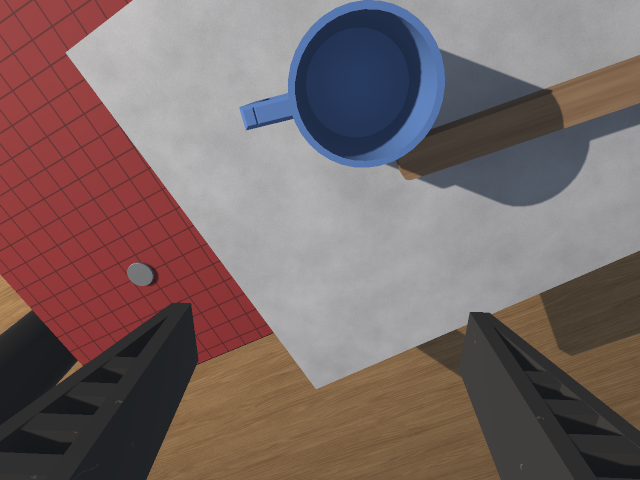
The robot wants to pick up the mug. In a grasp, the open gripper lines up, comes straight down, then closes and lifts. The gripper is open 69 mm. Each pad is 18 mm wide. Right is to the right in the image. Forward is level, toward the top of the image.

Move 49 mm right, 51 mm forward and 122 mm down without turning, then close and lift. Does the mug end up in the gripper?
Yes.

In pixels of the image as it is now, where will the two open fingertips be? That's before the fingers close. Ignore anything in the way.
[363, 97] and [506, 99]

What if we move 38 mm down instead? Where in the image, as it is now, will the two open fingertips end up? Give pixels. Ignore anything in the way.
[230, 266] and [430, 272]

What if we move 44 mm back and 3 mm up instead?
[210, 461] and [445, 471]
